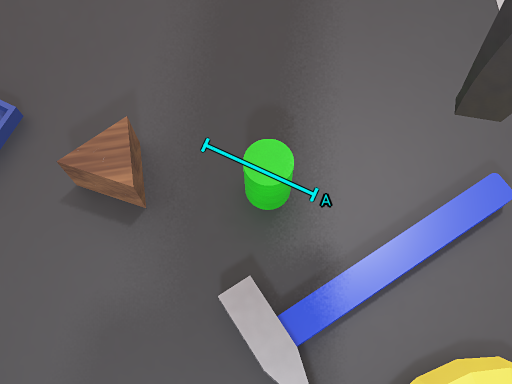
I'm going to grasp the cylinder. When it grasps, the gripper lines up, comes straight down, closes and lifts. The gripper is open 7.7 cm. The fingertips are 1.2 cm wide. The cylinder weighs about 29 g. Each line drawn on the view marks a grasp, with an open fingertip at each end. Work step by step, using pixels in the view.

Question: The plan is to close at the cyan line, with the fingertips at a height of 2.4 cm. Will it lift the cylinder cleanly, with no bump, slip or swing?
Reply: Open fingertips: [205, 145] and [314, 194]
Way in: clear.
The fingers overlap it by 2.2 cm from their tips.
Width at the pads: 2.9 cm
Once gripped, the pads press on it head-on.
Weight: about 29 g
Center of mass: [268, 175], 0.1 cm horizontally from the middle of where it's gripped
The pads can hold that.
Answer: Yes.
